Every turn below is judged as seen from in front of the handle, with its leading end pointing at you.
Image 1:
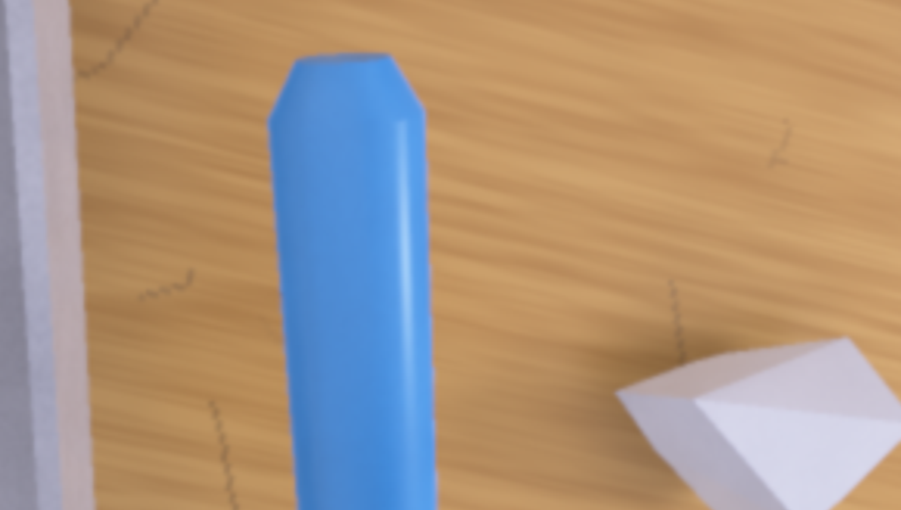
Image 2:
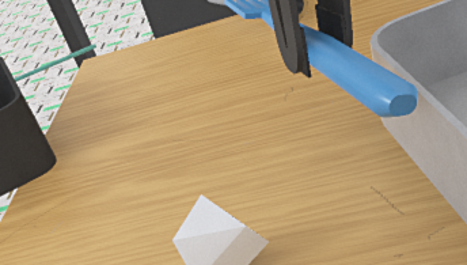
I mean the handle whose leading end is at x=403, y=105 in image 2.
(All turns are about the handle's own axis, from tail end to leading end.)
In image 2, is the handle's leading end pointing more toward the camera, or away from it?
toward
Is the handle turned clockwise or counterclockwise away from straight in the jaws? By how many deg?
clockwise, 14°
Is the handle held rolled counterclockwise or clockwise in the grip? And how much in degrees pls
clockwise, 14°
